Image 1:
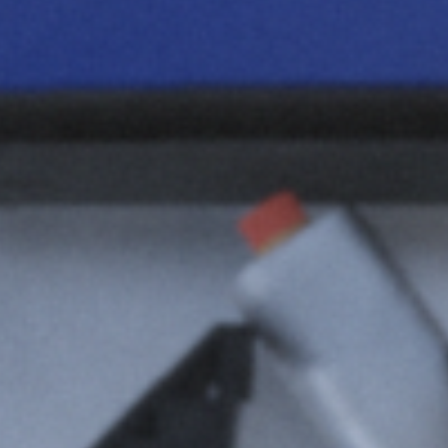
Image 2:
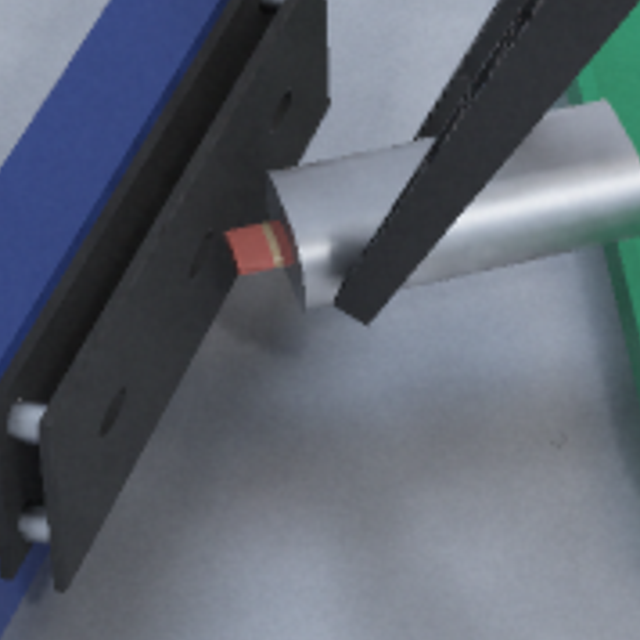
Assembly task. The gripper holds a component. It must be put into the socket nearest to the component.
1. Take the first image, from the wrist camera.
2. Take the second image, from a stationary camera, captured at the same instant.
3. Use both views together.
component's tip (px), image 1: [263, 207]
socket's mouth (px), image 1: [251, 181]
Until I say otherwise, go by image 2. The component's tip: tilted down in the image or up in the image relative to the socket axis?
down
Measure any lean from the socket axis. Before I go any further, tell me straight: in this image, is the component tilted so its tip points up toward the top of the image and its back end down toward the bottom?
No
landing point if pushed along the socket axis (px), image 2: [206, 248]
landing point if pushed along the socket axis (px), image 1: [263, 182]
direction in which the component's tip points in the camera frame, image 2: [-0.96, 0.20, -0.18]
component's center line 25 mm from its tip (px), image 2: [413, 213]
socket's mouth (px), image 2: [201, 254]
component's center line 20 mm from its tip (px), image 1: [344, 326]
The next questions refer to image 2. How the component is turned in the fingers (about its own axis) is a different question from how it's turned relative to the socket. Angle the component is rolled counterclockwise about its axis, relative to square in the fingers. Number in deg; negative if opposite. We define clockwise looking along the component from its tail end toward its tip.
-1
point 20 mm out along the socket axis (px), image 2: [345, 282]
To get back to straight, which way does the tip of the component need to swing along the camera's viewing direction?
Away from the camera
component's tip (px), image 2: [231, 253]
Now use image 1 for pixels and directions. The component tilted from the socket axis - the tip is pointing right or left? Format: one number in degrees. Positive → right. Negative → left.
-33
